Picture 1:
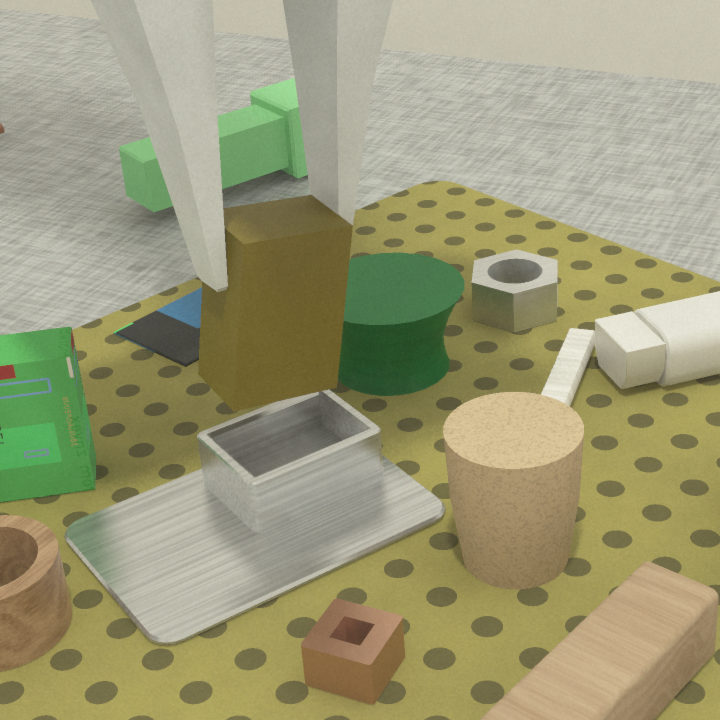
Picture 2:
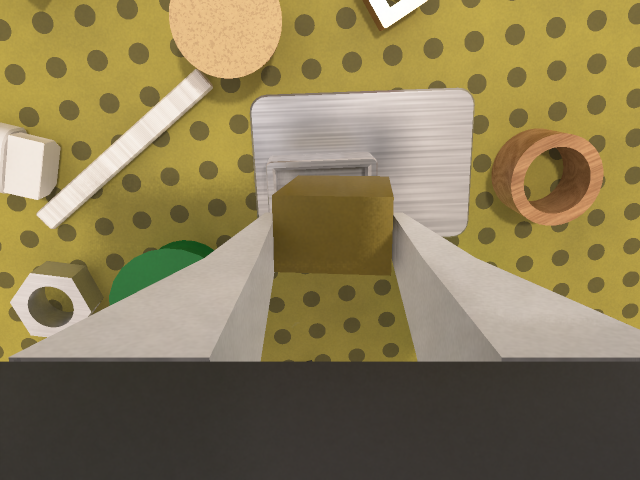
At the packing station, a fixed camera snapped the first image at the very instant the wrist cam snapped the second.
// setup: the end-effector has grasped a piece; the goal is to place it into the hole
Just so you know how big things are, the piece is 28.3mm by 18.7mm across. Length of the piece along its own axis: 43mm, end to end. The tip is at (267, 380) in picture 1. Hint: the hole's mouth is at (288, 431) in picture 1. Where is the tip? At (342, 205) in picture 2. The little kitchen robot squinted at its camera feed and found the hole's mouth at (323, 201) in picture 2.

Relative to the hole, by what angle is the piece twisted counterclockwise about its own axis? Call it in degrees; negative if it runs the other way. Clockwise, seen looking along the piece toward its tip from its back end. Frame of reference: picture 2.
-1.9
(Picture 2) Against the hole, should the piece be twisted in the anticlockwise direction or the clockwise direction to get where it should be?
anticlockwise
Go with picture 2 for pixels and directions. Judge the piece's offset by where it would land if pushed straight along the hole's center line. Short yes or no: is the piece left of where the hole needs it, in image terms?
No
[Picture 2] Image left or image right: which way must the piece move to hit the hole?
Image left
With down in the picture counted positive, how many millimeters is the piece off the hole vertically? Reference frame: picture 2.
-2.8 mm
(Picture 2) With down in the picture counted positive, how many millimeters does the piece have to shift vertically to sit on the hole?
2.8 mm
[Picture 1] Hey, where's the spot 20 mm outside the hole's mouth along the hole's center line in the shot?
(280, 363)
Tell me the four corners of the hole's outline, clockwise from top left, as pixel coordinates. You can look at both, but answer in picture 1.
(210, 434), (318, 391), (365, 428), (255, 474)
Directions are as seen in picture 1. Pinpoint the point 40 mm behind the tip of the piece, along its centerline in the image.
(278, 231)
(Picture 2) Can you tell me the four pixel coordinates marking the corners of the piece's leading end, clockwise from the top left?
(298, 175), (388, 176), (386, 235), (298, 233)
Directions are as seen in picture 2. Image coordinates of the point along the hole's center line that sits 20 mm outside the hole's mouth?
(326, 215)
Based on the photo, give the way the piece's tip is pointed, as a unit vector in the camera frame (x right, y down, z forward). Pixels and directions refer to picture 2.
[0.10, -0.23, 0.97]
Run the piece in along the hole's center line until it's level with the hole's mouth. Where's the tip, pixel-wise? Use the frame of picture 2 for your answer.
(338, 193)
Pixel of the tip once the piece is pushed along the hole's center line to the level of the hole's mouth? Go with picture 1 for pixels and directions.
(274, 443)
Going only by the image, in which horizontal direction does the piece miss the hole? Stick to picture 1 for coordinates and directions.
Leftward
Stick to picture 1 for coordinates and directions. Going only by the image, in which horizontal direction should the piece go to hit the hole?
Rightward
